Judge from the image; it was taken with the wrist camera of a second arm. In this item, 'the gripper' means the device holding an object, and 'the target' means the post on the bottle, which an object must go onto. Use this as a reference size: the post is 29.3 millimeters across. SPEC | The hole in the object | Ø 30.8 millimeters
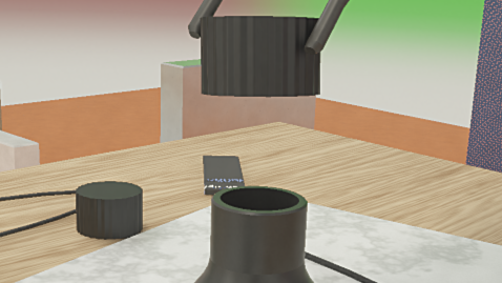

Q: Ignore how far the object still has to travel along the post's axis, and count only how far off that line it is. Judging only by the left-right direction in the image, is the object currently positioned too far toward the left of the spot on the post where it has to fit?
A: Yes
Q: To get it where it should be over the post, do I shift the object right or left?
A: right
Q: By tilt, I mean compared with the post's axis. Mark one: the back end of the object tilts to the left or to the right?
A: left
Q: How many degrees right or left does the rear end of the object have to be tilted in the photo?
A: 2.4° right.
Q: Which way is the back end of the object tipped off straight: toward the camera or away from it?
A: The back end is tipped away from the camera.
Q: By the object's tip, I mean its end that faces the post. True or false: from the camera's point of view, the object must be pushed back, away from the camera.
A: False
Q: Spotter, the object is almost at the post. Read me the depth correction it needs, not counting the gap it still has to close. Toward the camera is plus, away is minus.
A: +1.9 mm
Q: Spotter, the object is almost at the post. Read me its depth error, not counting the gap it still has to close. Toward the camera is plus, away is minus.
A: -1.9 mm
